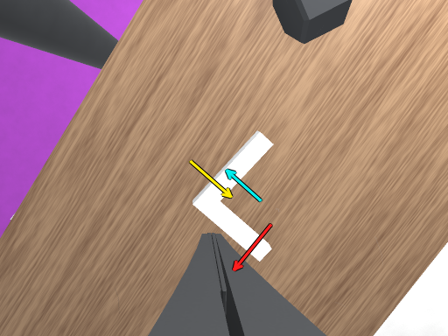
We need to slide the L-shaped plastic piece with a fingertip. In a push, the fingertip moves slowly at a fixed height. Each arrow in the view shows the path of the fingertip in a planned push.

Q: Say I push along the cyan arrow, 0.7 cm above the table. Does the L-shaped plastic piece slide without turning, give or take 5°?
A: No.
